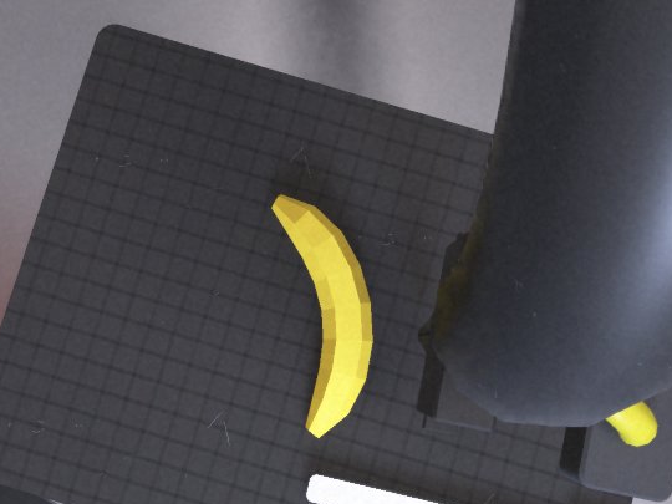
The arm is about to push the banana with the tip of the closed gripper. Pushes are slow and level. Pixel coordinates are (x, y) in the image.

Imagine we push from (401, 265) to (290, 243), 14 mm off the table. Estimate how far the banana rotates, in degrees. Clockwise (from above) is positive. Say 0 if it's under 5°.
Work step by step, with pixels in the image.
In the image, it goes mostly left.
The center of mass is at (333, 308).
The push's line passes above the center of mass.
Pushing left, above the center of mass, turns it counterclockwise.
Answer: -26
